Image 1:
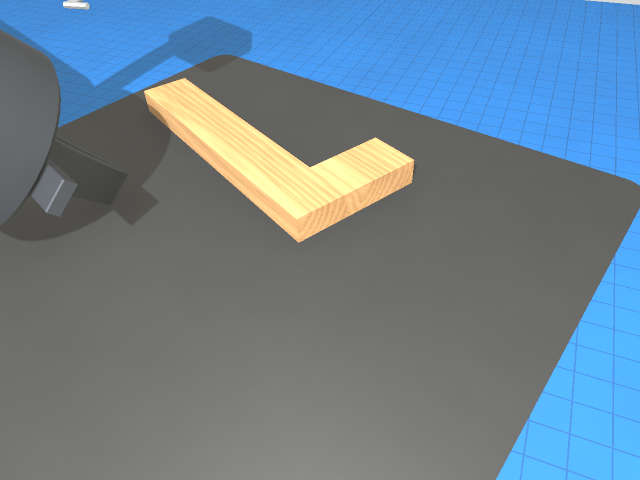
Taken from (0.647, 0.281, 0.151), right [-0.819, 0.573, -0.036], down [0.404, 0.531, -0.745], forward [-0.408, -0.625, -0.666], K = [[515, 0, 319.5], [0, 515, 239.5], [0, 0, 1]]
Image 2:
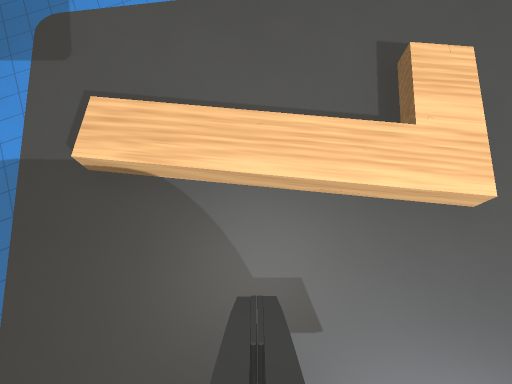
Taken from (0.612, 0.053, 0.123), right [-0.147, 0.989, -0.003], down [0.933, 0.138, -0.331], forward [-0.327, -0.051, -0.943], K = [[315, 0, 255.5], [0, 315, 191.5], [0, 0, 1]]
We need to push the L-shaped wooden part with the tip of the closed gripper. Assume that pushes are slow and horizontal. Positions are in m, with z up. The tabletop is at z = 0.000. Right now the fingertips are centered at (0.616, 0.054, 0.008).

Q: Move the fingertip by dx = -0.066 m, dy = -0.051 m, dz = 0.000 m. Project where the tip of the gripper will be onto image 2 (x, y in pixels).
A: (160, 126)

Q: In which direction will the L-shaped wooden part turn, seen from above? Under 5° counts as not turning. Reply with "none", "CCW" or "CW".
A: CW

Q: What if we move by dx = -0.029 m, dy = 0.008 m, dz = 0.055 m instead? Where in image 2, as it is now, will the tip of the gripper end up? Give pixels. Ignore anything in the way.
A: (317, 178)

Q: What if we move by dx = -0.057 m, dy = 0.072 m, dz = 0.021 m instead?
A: (501, 166)

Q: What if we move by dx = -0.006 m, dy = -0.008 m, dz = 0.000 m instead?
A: (236, 293)
